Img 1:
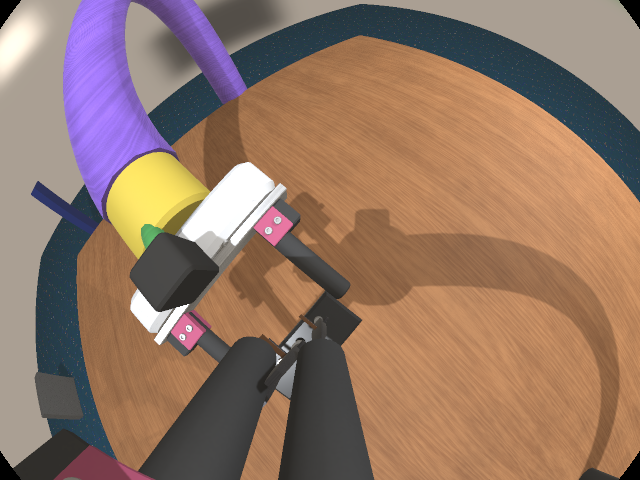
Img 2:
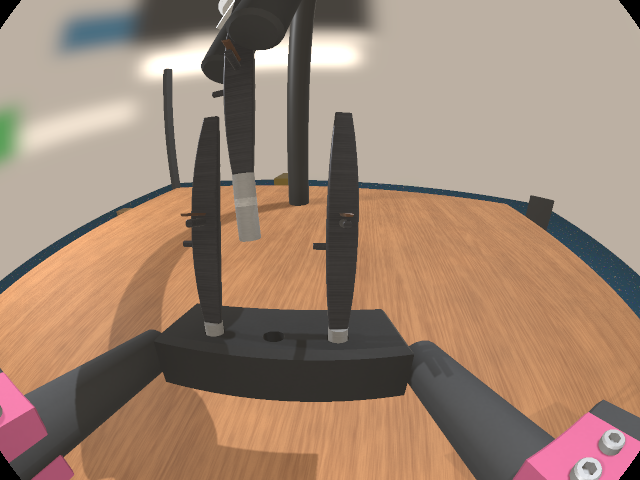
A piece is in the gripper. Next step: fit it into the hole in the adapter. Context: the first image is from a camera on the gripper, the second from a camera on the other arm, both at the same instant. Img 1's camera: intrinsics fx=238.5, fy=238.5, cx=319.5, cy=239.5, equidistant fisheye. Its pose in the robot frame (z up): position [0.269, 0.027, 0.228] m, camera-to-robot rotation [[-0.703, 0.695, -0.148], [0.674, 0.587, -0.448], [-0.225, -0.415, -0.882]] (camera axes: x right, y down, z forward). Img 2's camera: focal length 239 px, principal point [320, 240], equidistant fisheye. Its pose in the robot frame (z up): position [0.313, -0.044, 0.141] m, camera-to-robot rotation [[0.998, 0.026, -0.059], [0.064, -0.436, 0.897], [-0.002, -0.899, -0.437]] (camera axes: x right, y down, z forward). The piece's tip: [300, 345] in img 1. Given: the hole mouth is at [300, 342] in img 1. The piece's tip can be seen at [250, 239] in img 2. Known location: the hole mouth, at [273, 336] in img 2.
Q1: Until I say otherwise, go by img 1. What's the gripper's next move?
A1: Swing the piece's tail end 8° down in the image, pivoting on its tip. Move the piece 1.7 mm left and 4.5 mm down in the image. Then guide it straight in.
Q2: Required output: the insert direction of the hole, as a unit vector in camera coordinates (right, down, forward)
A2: [-0.01, 0.20, 0.98]
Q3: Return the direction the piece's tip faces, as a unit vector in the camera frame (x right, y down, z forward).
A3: [0.00, 0.33, 0.94]
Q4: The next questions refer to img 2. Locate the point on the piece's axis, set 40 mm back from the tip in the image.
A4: [239, 73]
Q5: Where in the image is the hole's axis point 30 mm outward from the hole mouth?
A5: [270, 218]
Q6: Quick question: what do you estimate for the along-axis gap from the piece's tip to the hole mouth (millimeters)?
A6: 25.3 mm
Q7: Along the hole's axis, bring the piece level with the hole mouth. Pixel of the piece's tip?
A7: [255, 338]
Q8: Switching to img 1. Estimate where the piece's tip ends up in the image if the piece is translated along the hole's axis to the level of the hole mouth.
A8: [303, 334]
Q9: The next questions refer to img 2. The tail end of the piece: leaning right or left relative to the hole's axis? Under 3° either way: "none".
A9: Left
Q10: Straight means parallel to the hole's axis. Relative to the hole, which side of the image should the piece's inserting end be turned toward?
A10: Left
